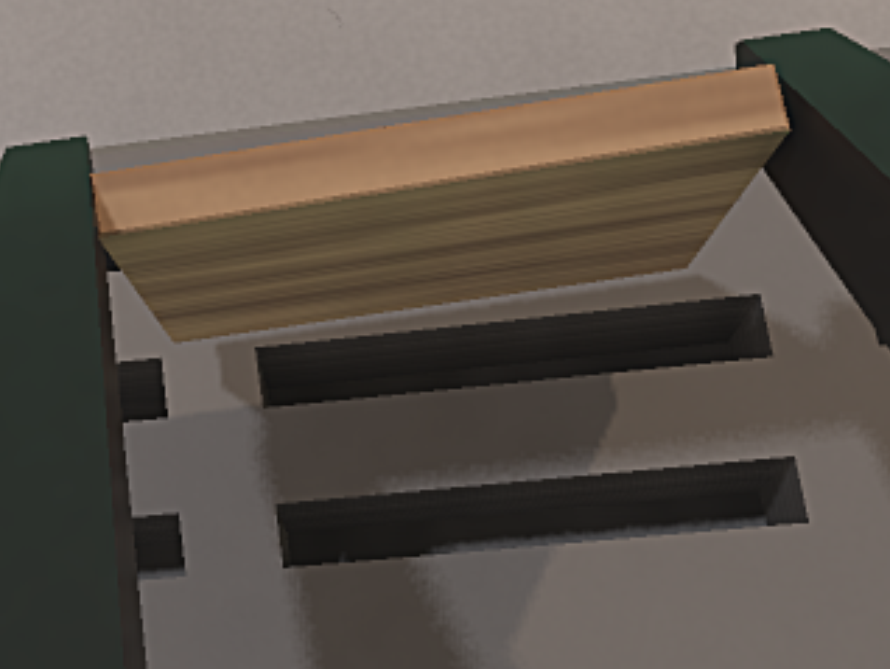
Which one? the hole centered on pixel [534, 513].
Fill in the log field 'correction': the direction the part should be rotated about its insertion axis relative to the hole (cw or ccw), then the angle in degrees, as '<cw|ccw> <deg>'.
cw 2.1
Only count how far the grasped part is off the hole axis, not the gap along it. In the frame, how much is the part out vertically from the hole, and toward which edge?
15.1 mm, toward the top edge
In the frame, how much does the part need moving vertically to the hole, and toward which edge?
15.1 mm, toward the bottom edge
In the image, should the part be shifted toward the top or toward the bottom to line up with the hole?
Toward the bottom
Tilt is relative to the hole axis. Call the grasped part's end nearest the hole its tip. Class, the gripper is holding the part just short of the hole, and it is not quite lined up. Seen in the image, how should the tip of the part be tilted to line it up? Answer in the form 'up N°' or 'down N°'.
down 4.1°
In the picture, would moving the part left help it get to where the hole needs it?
No
